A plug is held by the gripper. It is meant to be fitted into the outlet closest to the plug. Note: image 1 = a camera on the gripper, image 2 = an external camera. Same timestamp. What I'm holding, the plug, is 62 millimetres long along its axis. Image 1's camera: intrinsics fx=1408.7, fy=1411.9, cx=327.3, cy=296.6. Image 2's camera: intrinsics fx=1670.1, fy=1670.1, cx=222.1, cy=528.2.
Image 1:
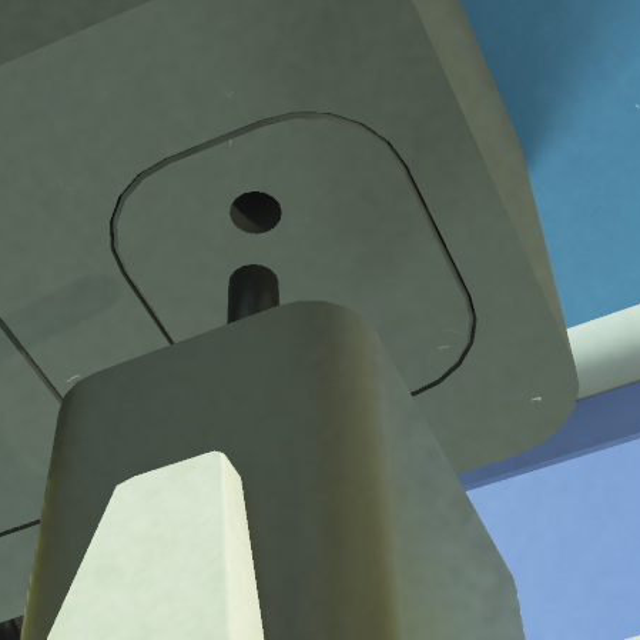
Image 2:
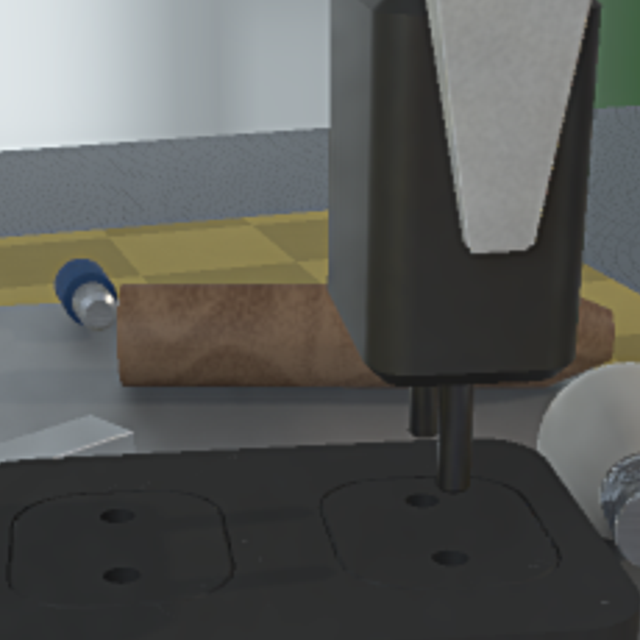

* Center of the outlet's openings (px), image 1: [298, 285]
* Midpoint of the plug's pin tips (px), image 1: [299, 354]
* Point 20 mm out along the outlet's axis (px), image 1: [300, 430]
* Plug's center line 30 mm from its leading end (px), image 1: [304, 620]
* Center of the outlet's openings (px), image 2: [435, 528]
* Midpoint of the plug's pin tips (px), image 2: [437, 460]
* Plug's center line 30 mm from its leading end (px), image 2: [446, 238]
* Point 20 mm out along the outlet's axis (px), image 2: [441, 388]
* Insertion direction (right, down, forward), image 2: [0.02, 0.91, 0.41]
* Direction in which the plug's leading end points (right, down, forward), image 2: [0.02, 0.91, 0.42]
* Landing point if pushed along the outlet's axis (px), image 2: [435, 528]
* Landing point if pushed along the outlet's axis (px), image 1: [297, 286]
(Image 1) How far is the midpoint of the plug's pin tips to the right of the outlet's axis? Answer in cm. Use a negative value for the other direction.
0.00
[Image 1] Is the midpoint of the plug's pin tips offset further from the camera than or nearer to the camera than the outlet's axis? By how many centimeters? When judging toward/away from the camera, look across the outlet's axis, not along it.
Further, 0.01 cm
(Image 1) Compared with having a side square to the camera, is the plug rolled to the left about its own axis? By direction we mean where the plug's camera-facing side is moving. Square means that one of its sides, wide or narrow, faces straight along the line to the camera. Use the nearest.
Yes
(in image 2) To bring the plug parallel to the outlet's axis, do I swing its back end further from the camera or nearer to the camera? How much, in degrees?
0°
